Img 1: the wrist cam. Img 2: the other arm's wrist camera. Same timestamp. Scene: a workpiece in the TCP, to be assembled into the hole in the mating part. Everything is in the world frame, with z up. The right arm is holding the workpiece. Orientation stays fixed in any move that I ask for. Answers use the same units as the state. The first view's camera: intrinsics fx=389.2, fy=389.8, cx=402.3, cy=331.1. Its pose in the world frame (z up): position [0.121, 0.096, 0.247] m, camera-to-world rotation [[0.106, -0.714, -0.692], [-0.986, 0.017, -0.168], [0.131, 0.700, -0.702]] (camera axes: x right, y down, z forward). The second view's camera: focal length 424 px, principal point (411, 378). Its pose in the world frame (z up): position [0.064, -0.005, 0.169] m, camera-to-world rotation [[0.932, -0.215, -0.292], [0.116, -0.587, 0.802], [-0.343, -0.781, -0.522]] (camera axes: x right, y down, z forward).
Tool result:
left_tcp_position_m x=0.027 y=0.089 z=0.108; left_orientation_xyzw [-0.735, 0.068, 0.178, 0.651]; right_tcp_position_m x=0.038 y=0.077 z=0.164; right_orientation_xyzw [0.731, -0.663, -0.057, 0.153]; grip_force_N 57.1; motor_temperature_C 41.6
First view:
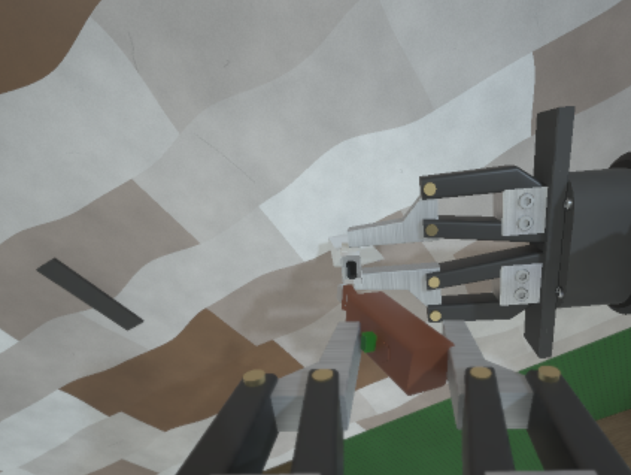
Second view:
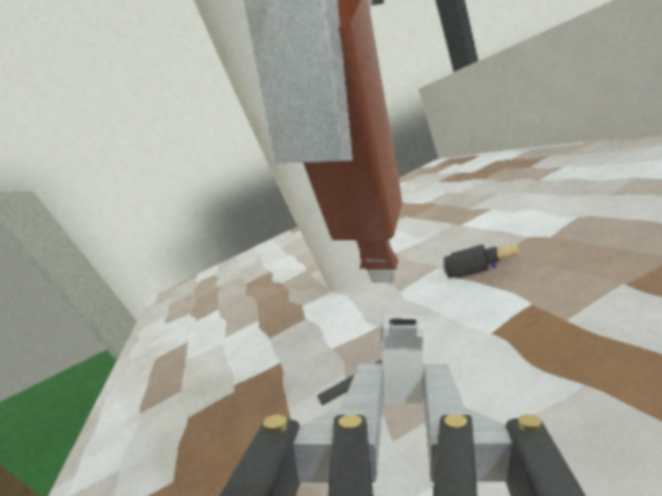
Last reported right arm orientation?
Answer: [0.731, -0.663, -0.057, 0.153]

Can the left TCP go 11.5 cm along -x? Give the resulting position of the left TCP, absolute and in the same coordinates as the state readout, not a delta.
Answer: x=-0.088 y=0.089 z=0.108
